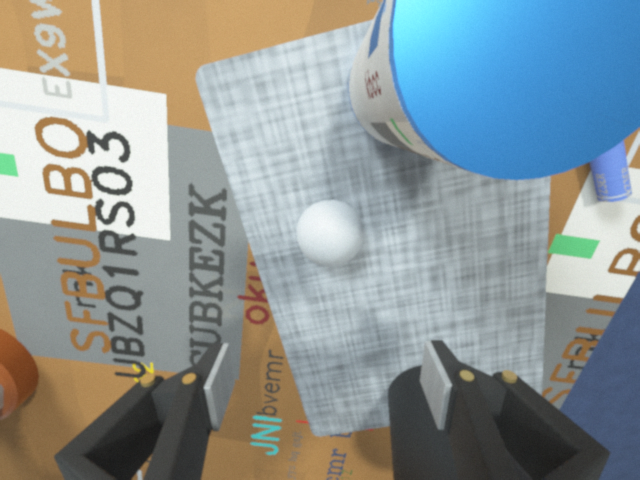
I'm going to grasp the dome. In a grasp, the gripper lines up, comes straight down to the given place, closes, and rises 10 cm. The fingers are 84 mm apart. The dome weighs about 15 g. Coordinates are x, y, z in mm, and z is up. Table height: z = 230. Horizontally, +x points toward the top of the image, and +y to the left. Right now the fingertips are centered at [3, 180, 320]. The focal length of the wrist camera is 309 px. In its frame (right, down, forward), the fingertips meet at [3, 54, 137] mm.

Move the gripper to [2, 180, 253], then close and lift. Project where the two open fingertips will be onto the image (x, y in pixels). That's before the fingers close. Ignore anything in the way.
[260, 288] and [390, 286]

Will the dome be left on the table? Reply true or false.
true

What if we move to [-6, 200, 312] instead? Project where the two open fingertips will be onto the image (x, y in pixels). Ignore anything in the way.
[196, 365] and [371, 363]

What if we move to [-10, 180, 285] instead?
[251, 335] and [400, 333]

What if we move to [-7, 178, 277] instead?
[258, 322] and [401, 320]

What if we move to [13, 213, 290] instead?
[182, 304] and [342, 302]

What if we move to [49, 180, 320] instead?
[220, 269] and [436, 265]

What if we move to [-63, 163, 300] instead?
[281, 427] and [426, 426]

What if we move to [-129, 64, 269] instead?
[423, 454] and [536, 453]
